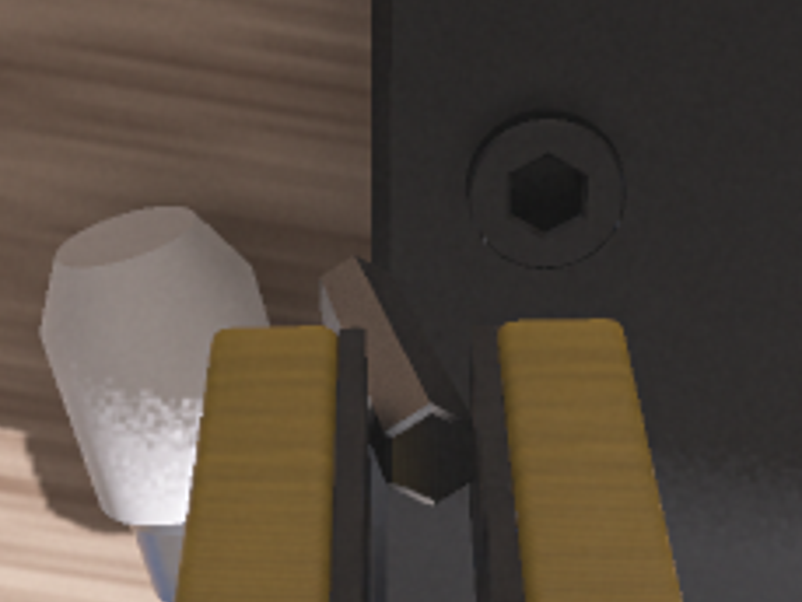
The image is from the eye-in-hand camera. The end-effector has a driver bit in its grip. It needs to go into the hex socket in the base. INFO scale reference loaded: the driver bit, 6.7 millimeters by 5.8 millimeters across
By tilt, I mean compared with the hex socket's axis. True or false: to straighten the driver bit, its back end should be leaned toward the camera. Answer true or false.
false
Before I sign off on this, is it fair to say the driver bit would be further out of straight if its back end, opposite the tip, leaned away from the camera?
No
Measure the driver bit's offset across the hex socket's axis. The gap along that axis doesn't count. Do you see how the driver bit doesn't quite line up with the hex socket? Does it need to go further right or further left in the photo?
It needs to go further right.
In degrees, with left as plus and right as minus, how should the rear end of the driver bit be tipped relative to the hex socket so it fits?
+9°
